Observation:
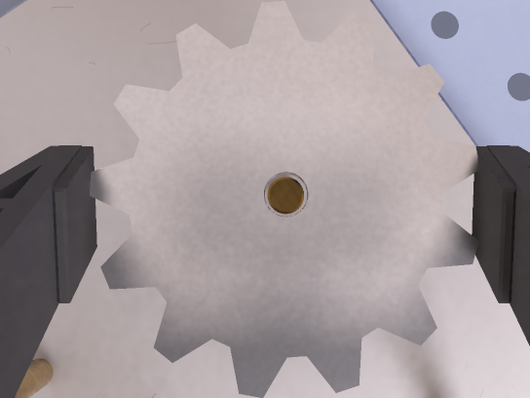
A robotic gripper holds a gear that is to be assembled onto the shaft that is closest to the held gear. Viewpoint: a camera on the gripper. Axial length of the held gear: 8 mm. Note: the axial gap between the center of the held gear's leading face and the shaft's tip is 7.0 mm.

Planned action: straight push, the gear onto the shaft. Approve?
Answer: Yes. It's lined up and straight, so guide it straight on.
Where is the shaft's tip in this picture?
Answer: (285, 195)
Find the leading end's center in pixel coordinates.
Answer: (286, 195)
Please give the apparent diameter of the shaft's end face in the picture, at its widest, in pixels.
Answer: 37
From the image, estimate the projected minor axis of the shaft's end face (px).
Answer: 37
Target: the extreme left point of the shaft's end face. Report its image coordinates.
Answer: (267, 195)
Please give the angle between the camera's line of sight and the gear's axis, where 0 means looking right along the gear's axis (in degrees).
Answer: 1
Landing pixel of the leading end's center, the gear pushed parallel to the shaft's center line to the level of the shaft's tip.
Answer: (285, 195)
